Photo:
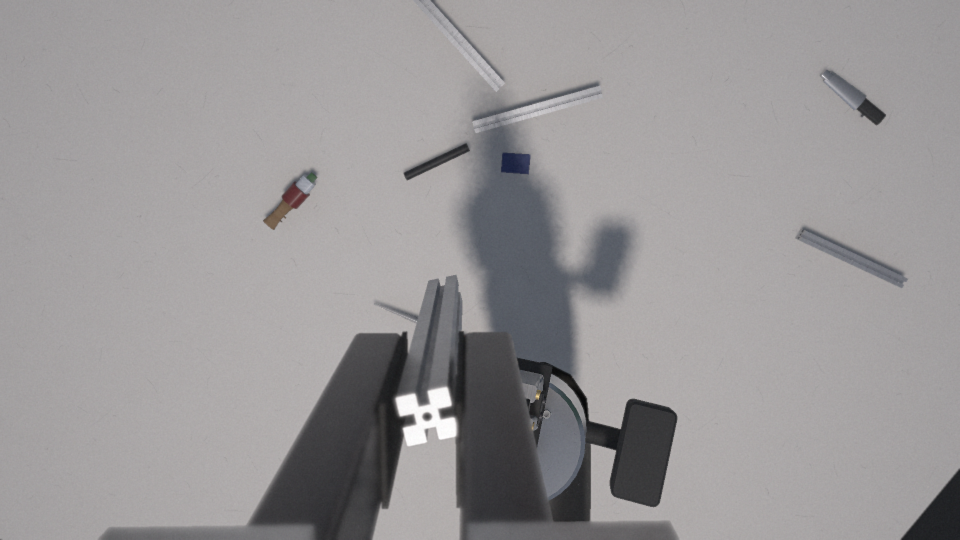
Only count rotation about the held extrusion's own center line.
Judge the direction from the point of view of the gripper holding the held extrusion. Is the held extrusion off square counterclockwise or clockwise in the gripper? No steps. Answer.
counterclockwise

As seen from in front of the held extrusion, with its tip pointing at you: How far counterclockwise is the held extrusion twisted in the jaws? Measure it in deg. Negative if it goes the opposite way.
-11.8

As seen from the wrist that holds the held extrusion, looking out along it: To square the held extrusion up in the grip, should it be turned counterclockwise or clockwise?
clockwise
